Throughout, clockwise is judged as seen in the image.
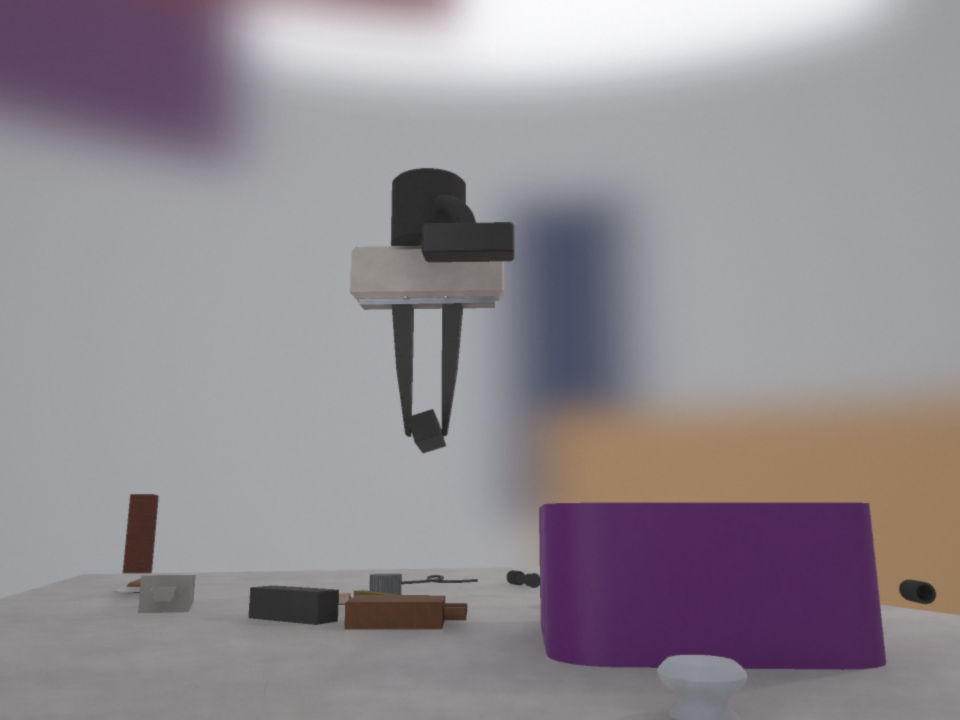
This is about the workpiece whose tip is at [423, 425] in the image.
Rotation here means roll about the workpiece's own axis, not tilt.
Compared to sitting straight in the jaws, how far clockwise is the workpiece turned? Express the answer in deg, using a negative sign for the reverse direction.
-18
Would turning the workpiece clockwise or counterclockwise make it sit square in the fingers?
Clockwise
